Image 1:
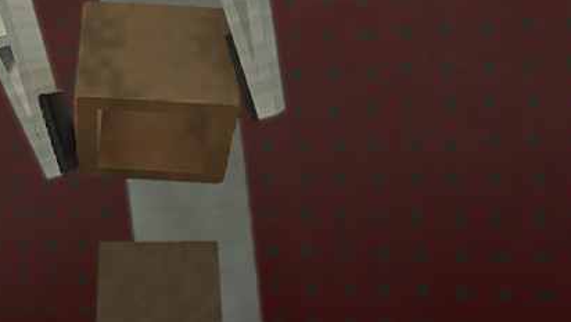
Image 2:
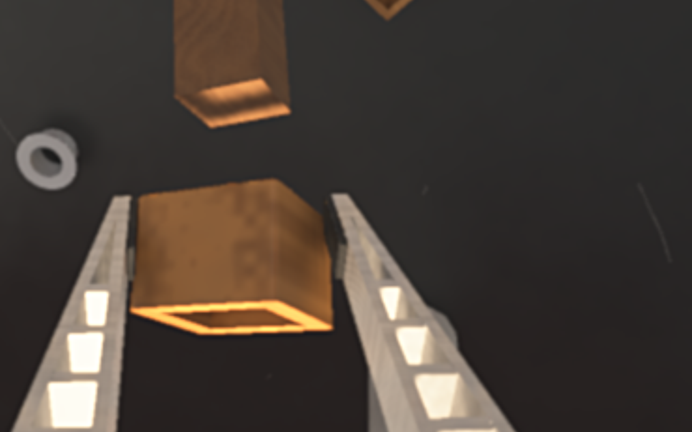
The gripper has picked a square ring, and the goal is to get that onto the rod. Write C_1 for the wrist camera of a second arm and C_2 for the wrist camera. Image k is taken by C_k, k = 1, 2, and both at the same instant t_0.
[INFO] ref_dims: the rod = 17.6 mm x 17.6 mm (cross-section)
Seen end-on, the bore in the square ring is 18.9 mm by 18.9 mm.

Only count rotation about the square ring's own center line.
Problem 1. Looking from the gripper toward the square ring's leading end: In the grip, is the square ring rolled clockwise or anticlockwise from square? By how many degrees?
29° anticlockwise
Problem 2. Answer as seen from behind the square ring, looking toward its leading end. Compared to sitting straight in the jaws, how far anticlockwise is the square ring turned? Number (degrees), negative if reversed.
29
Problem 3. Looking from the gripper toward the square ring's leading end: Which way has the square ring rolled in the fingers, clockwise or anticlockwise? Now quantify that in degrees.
29° anticlockwise
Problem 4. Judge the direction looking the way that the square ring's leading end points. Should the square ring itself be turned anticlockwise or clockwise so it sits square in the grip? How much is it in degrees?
29° clockwise
